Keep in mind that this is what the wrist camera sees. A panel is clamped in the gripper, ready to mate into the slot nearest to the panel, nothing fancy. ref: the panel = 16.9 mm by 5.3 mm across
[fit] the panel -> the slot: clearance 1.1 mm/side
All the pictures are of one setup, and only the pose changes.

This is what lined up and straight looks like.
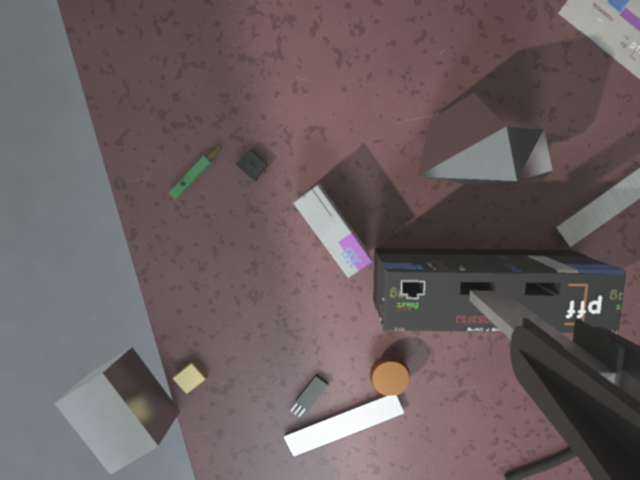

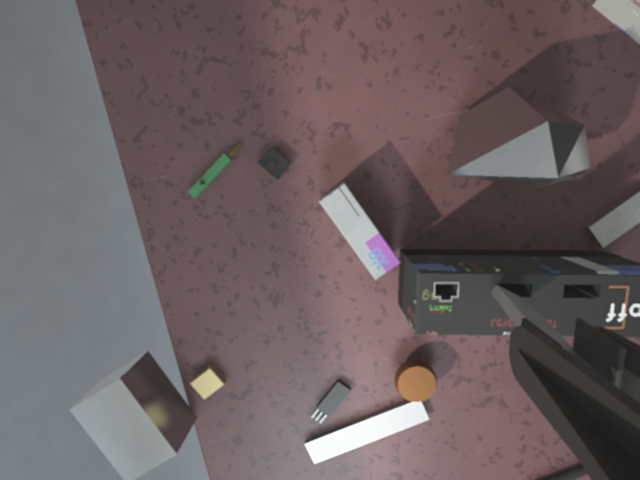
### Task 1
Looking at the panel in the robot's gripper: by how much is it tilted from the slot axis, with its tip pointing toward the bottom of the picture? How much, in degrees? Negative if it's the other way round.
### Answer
0

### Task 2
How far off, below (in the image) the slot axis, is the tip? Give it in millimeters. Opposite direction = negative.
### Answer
1.7

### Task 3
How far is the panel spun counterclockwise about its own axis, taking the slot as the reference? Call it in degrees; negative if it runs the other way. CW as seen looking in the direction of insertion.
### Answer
-27
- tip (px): [508, 296]
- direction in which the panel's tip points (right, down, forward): [0.18, -0.16, 0.97]

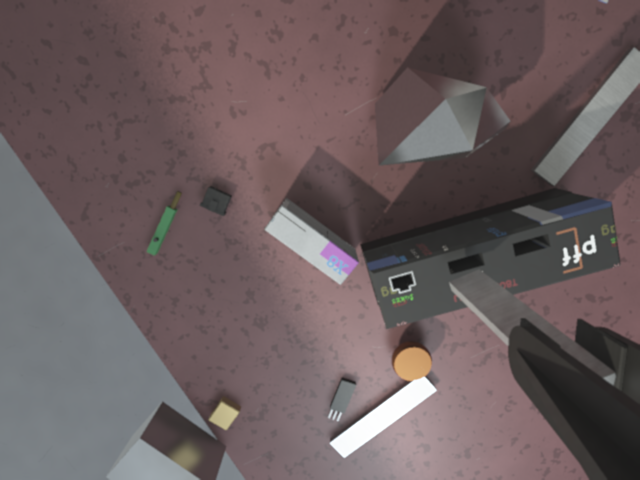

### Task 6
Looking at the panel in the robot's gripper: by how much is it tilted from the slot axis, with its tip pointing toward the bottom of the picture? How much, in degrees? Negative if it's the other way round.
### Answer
-4

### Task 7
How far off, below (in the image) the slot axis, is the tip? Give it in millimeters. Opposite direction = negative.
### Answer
5.1

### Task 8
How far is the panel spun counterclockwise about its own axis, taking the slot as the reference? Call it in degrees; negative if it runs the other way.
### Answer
5
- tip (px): [465, 279]
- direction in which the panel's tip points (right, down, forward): [-0.12, -0.30, 0.95]
